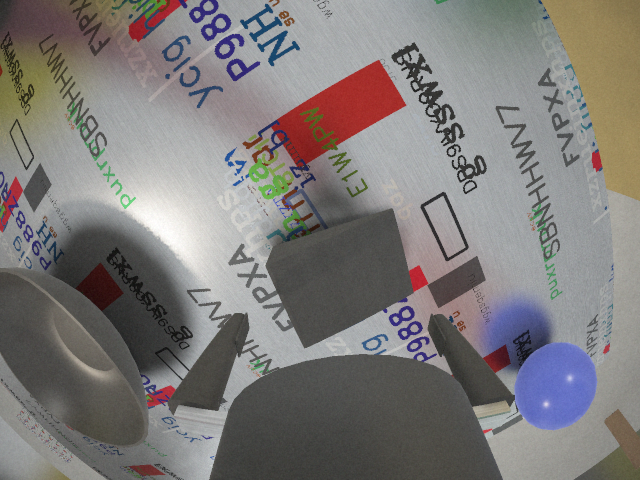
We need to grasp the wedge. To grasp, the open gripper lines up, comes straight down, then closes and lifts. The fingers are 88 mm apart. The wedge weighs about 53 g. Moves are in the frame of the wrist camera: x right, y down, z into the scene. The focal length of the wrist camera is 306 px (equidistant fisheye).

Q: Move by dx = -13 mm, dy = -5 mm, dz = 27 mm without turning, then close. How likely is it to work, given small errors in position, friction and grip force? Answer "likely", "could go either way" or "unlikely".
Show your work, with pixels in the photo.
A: Open fingertips: (236, 299) and (390, 302)
Their height above the table: 17 mm
Way in: clear.
The fingers overlap it by 10 mm from their tips.
They meet a corner or a slope.
That's too steep for friction to hold.
Answer: unlikely

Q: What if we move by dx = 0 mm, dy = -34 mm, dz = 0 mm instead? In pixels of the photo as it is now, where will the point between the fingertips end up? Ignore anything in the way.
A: (341, 252)
